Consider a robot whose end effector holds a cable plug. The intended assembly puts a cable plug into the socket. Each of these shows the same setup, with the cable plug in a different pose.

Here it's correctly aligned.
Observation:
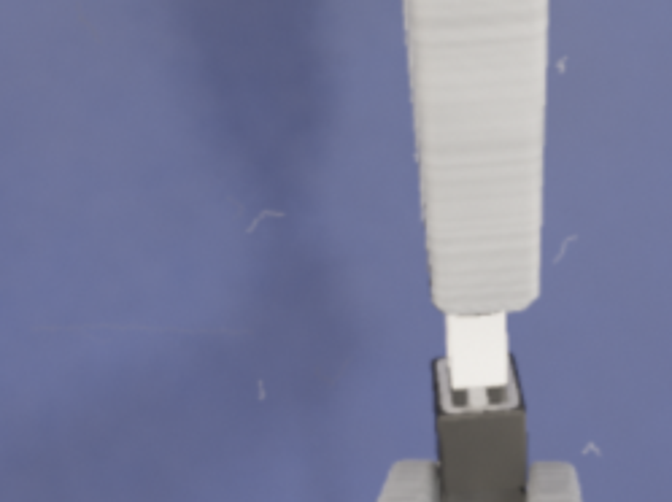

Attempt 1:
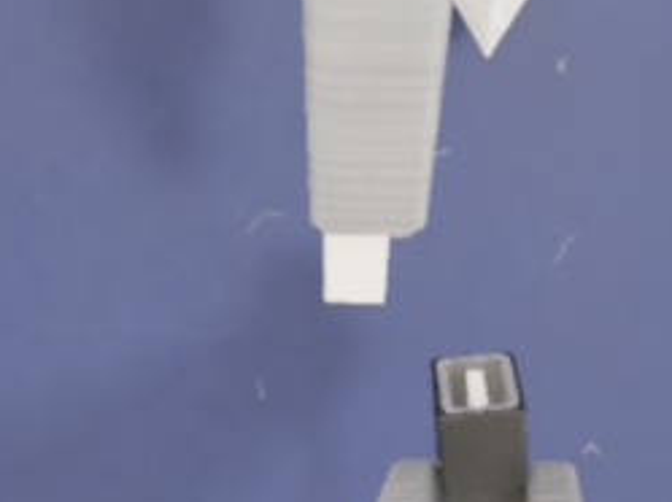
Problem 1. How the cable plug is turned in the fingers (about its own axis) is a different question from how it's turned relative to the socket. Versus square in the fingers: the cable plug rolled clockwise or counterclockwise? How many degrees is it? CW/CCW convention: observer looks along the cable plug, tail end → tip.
0°
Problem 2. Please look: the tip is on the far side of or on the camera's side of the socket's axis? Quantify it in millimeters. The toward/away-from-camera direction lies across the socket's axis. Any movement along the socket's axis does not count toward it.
camera's side, 4.5 mm
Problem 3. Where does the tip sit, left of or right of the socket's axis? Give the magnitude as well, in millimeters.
left, 14.2 mm
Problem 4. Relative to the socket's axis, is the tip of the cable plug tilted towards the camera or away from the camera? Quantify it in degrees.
away, 8°
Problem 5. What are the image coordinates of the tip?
x=353, y=275
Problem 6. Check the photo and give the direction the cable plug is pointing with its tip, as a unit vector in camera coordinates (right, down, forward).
[-0.09, 0.72, 0.69]

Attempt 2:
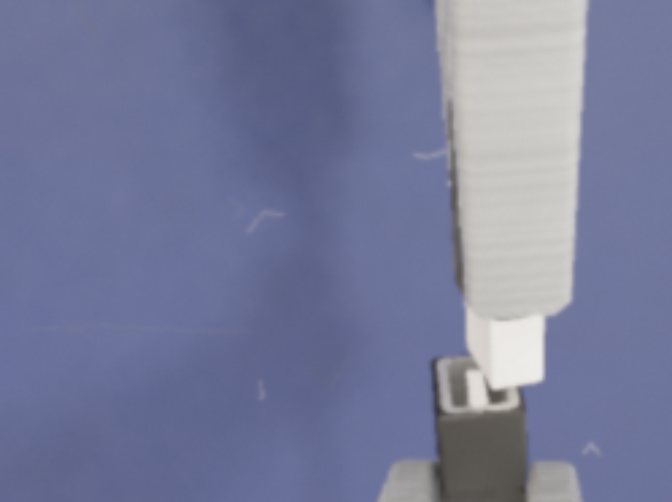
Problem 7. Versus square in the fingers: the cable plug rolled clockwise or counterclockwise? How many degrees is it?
counterclockwise, 12°
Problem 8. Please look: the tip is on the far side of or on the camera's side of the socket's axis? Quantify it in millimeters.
far side, 2.8 mm
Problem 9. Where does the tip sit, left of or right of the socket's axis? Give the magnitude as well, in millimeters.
right, 3.7 mm
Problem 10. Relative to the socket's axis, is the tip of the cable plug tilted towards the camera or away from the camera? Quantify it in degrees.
away, 3°
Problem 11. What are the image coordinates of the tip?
x=504, y=363
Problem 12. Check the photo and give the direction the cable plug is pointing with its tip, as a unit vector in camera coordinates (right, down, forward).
[0.05, 0.78, 0.63]

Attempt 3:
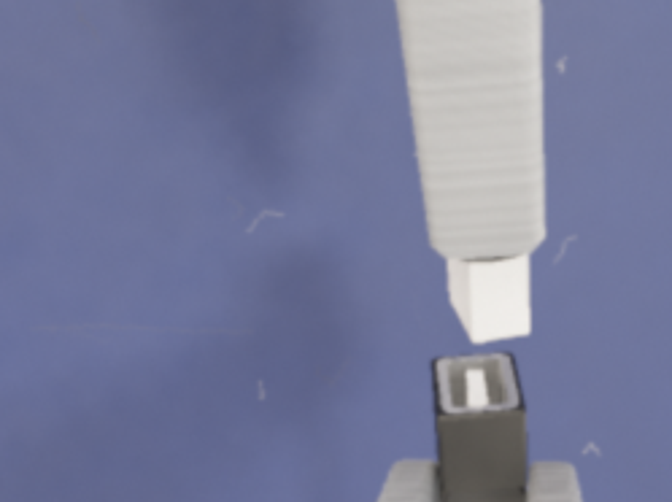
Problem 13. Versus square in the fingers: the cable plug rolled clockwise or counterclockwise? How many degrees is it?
counterclockwise, 16°
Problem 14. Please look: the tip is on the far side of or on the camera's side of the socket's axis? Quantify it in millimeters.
camera's side, 6.5 mm
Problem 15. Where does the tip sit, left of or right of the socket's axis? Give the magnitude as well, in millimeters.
right, 1.8 mm
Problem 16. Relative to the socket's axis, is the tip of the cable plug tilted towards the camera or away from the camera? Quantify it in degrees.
away, 2°
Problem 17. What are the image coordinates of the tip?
x=488, y=316
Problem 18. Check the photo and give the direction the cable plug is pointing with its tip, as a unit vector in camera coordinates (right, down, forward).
[0.07, 0.79, 0.61]

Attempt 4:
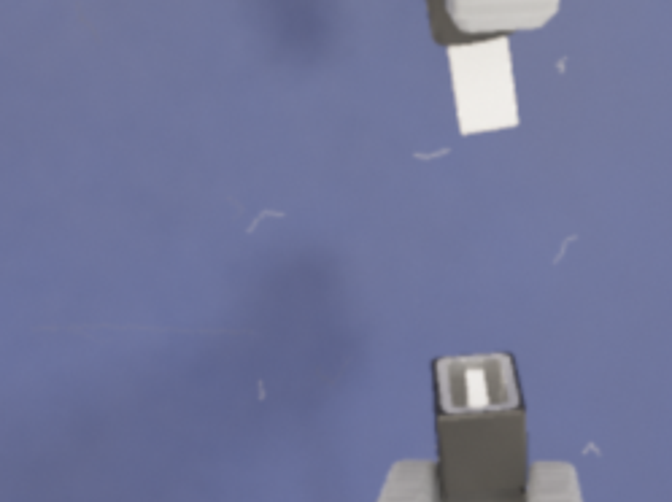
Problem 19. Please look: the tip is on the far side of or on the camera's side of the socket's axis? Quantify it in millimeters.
far side, 14.0 mm
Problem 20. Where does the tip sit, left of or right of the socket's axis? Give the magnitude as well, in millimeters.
right, 2.6 mm
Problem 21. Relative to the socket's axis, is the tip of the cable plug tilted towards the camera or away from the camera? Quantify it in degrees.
towards, 1°
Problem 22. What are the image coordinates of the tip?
x=487, y=115
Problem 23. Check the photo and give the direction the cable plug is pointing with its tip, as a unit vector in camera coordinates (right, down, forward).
[0.17, 0.81, 0.56]

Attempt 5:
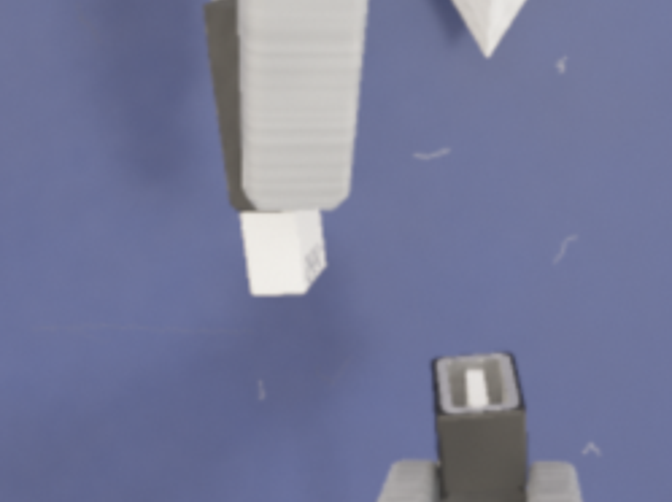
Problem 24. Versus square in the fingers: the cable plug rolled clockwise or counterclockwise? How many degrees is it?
clockwise, 24°
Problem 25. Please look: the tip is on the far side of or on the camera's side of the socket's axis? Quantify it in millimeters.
far side, 8.5 mm
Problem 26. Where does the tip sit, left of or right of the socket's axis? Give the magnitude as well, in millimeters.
left, 22.8 mm
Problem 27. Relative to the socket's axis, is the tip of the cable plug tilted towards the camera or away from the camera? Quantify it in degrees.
towards, 8°
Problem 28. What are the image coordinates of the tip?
x=289, y=280
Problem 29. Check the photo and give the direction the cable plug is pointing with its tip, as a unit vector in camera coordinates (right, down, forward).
[0.07, 0.88, 0.46]

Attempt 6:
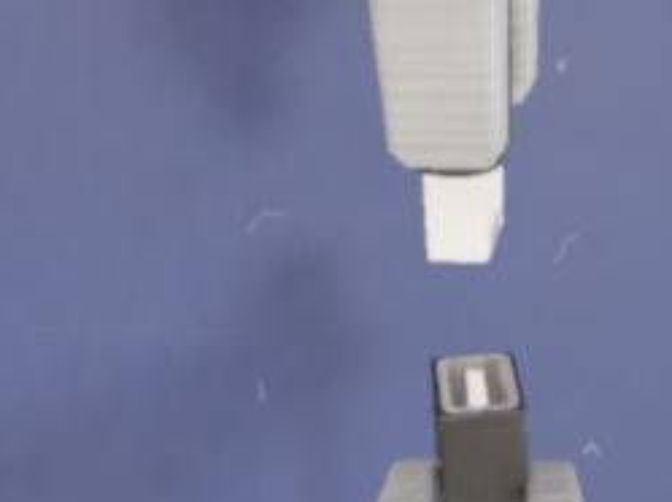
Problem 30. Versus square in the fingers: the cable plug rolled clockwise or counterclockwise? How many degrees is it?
0°
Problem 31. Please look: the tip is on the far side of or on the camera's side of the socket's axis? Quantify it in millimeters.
camera's side, 3.8 mm
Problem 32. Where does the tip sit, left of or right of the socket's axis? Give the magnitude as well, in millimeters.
left, 0.5 mm
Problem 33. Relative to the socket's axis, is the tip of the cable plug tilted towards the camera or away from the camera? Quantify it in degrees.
0°
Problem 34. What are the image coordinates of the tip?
x=466, y=241
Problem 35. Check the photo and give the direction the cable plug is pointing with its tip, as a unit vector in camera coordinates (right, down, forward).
[0.06, 0.81, 0.59]

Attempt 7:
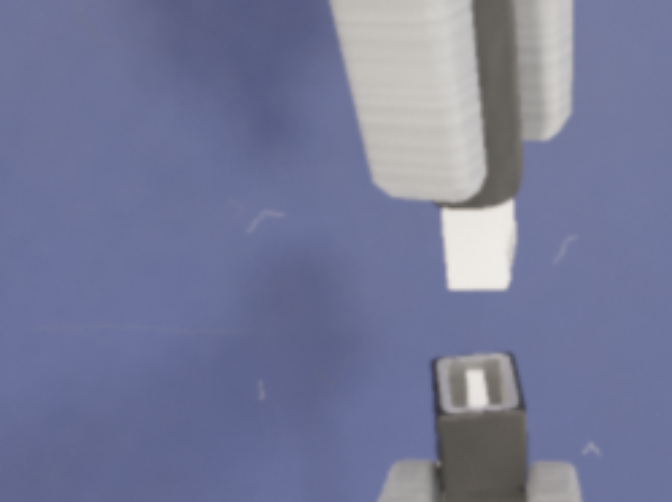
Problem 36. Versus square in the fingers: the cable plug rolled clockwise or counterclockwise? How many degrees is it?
counterclockwise, 22°
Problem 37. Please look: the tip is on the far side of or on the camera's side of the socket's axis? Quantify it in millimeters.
camera's side, 1.7 mm
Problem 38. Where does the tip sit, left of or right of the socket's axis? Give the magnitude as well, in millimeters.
right, 1.3 mm
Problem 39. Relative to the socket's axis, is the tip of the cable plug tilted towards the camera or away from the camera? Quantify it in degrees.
away, 1°
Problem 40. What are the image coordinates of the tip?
x=483, y=268
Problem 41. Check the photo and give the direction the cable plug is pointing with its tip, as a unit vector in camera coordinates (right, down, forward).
[0.10, 0.80, 0.60]
